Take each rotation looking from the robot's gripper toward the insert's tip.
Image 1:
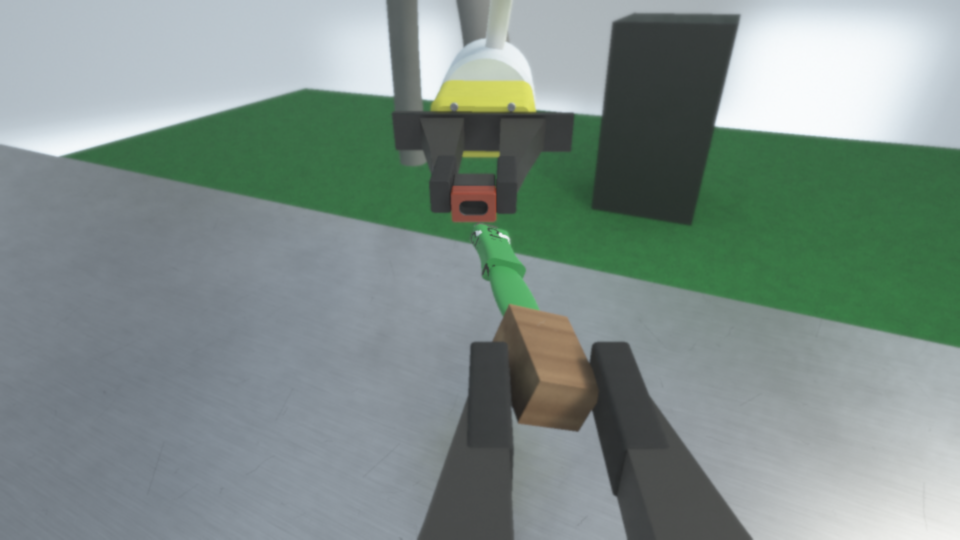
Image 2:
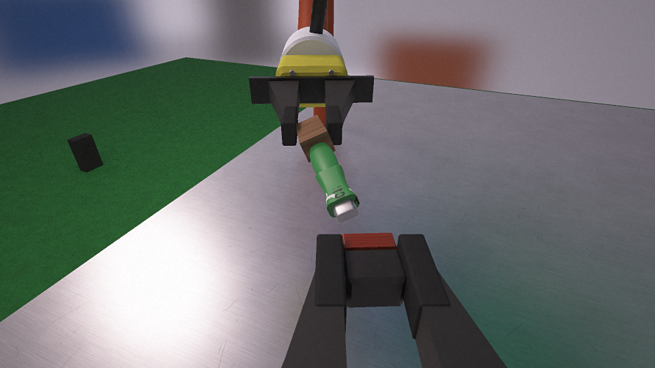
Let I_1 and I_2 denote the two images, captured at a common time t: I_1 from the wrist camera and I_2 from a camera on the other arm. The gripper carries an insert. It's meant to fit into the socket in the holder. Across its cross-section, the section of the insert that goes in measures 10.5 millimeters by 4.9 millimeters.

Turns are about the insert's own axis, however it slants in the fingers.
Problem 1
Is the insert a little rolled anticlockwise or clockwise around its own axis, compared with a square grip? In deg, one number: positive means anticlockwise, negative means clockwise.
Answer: -21

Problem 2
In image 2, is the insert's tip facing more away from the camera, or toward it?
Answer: toward

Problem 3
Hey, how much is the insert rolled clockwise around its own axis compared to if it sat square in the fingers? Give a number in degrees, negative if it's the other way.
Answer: 21
